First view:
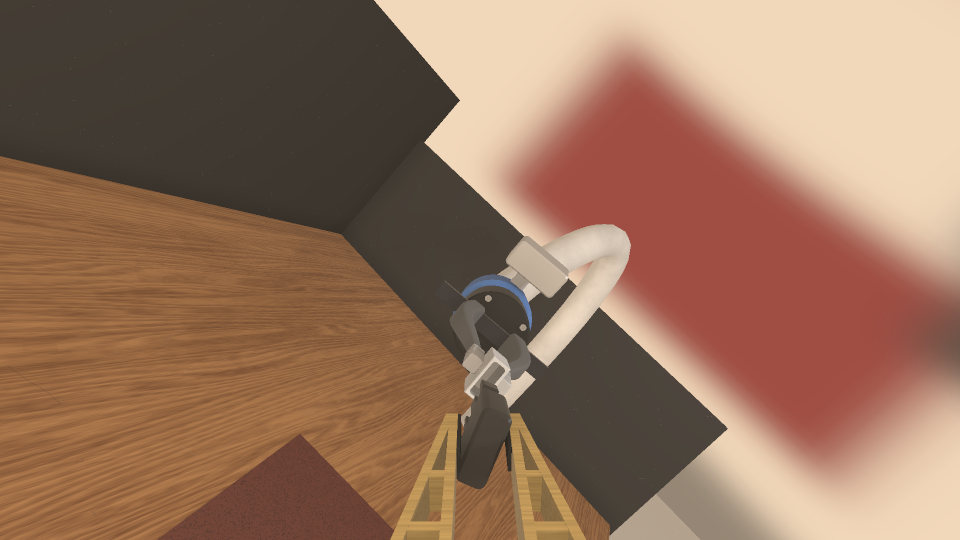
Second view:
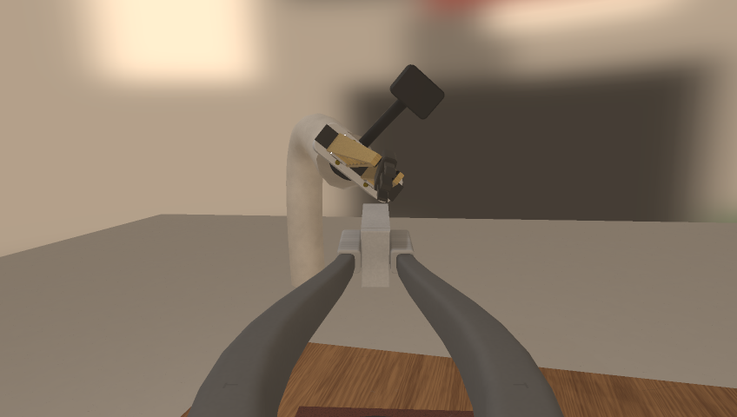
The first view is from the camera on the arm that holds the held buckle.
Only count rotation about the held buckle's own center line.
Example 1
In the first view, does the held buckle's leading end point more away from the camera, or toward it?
Away

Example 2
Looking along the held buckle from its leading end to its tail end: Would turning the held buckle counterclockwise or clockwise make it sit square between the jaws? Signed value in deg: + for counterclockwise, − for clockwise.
-23

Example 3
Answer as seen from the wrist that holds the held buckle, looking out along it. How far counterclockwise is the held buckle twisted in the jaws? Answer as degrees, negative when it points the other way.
-23

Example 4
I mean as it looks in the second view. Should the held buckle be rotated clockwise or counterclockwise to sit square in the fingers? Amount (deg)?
23° clockwise

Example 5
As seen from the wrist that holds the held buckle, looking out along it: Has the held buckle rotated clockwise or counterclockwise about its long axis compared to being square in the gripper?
Clockwise
